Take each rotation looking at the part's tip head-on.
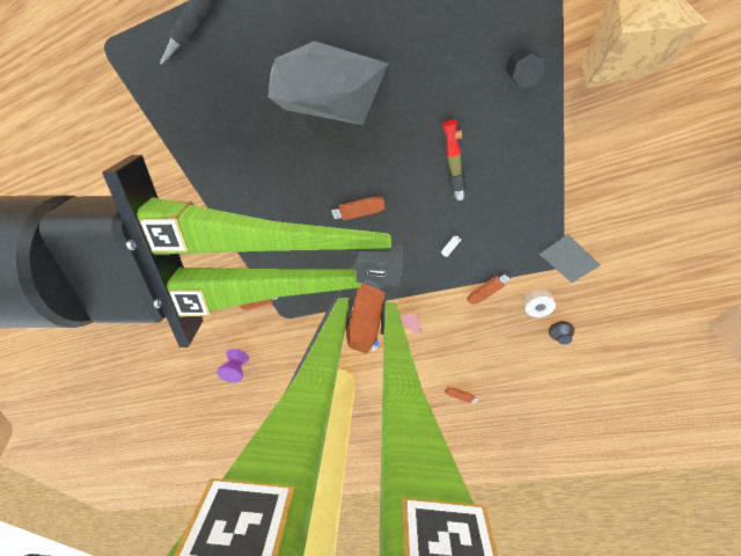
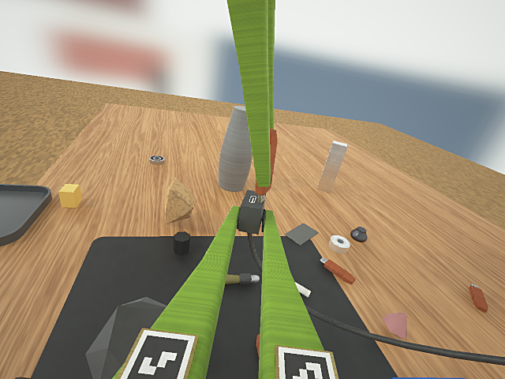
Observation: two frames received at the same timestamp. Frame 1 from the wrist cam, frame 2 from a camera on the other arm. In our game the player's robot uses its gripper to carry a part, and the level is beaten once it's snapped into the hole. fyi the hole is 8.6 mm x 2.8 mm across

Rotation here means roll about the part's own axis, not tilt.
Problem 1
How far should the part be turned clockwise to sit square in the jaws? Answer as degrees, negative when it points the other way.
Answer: 17
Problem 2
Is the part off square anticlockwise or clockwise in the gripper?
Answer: Anticlockwise
